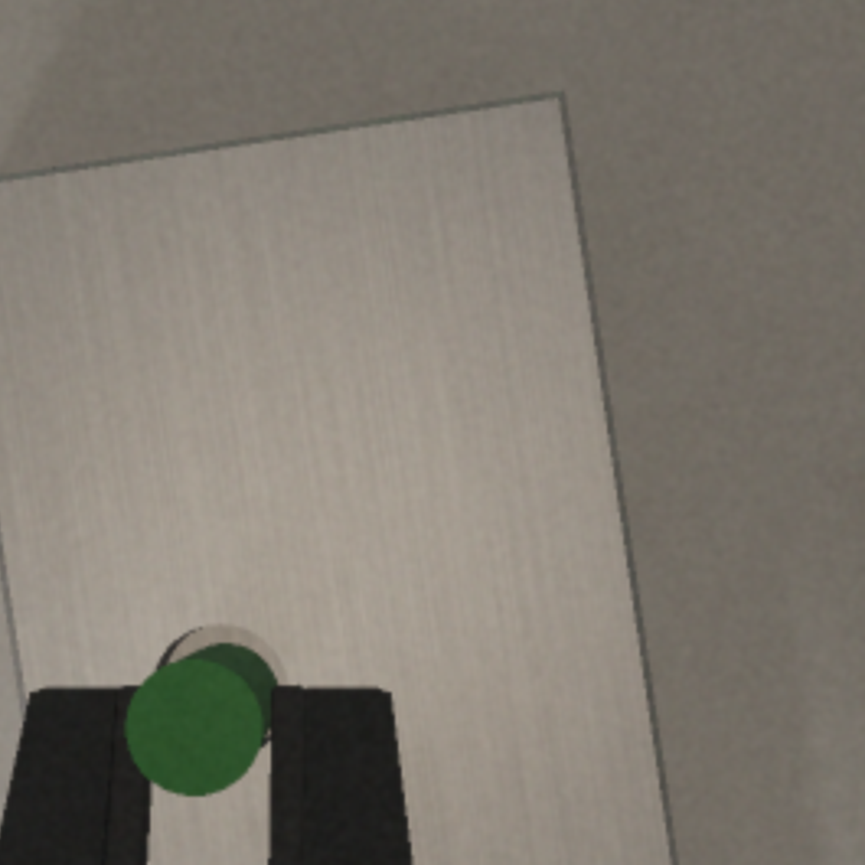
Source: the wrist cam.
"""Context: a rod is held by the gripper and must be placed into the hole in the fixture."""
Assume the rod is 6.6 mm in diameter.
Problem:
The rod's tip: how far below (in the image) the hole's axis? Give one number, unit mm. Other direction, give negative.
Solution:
0
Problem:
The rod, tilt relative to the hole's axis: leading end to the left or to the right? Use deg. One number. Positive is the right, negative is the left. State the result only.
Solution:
0
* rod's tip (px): [225, 697]
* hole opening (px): [220, 693]
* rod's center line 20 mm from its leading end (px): [207, 715]
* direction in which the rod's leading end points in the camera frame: [0.01, -0.03, 1.00]
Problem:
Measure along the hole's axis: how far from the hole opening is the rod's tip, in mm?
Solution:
Unclear from nearly end-on: probably 0 to 12 mm. A look from the side would settle it.
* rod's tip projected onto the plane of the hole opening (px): [228, 694]
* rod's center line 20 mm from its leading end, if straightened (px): [209, 714]
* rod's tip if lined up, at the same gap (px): [216, 696]
